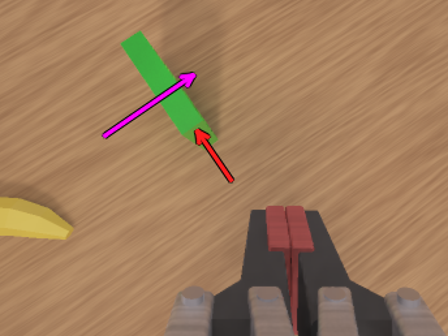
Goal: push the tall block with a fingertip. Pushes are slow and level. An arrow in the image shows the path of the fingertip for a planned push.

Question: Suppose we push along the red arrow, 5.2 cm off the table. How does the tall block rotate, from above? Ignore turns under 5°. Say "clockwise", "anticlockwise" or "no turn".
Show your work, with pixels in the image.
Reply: The push goes from (231, 180) to (197, 131).
In the image, it goes mostly up.
The center of mass is at (177, 99).
The push's line passes through the center of mass.
Pushing up, through the center of mass, slides it with almost no turn.
Answer: no turn
